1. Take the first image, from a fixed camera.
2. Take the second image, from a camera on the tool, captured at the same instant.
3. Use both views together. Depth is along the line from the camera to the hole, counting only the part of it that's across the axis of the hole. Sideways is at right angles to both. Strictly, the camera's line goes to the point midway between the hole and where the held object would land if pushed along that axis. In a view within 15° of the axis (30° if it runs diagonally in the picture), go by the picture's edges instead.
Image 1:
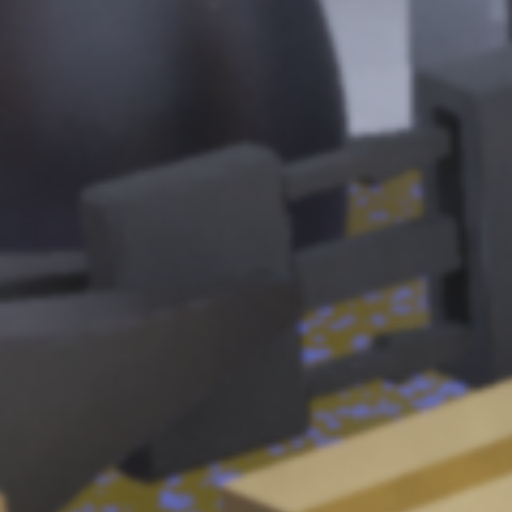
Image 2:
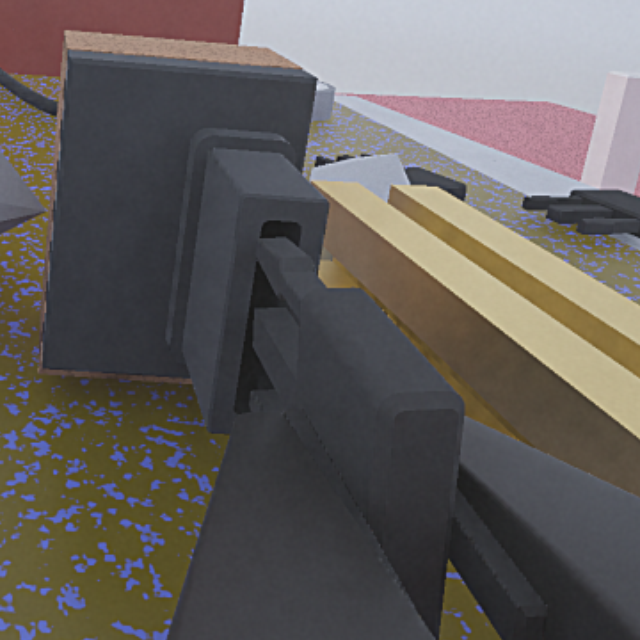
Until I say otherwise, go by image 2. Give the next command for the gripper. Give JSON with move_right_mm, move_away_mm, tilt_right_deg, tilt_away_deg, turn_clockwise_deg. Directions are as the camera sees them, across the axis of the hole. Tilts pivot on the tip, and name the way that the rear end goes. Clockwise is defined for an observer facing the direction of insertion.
{"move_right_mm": 0.0, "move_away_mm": -0.3, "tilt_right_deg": -1, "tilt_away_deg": -1, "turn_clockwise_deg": 6}

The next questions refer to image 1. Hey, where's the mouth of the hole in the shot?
[452, 234]

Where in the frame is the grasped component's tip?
[450, 238]

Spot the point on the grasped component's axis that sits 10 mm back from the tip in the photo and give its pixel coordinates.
[374, 260]

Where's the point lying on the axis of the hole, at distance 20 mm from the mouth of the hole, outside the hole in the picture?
[297, 279]

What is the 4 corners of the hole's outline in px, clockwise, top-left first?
[431, 103], [460, 114], [473, 365], [444, 352]

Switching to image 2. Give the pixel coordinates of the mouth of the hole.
[266, 321]

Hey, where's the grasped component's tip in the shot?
[268, 325]

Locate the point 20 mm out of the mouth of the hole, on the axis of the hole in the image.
[311, 404]

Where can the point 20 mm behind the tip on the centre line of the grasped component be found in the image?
[317, 408]

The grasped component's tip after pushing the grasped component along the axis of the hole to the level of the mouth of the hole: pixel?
[267, 323]

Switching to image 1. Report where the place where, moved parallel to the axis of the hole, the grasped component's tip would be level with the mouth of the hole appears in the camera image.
[453, 237]
